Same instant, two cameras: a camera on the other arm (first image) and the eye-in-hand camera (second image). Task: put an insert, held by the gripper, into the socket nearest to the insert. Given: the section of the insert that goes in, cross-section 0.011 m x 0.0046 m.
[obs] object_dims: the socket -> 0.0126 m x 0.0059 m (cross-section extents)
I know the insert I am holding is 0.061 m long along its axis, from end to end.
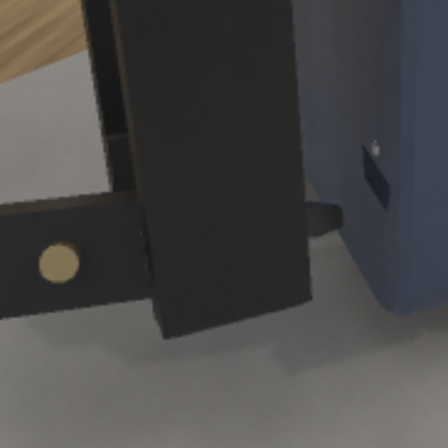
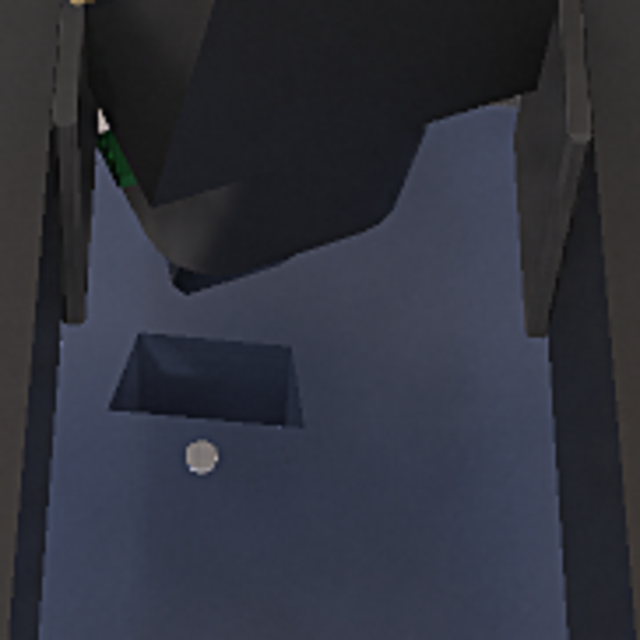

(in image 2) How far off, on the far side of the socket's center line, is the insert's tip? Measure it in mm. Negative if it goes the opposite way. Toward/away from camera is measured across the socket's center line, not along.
5
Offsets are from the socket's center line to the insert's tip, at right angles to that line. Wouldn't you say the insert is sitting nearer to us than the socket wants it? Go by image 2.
No
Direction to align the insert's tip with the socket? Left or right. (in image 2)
Left
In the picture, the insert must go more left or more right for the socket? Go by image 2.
More left
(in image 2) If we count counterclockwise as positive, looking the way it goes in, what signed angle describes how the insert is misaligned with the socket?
31°
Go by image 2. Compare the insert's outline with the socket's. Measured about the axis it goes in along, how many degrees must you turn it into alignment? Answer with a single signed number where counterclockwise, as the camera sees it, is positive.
-31 degrees
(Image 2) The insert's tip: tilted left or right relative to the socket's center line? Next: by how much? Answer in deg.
10 degrees left
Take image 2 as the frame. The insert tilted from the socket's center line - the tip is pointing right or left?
Left
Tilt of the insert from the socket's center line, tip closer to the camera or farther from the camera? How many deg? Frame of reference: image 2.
0 degrees
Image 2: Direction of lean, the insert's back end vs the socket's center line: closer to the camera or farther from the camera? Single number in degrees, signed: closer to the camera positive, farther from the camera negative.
0
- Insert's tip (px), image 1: (340, 215)
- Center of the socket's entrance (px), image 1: (375, 180)
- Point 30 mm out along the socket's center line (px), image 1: (172, 223)
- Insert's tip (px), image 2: (223, 262)
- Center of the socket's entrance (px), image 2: (210, 378)
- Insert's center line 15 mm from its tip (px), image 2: (270, 130)
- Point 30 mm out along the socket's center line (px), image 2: (219, 104)
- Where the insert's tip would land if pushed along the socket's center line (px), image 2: (222, 307)
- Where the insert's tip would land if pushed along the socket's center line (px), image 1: (375, 207)
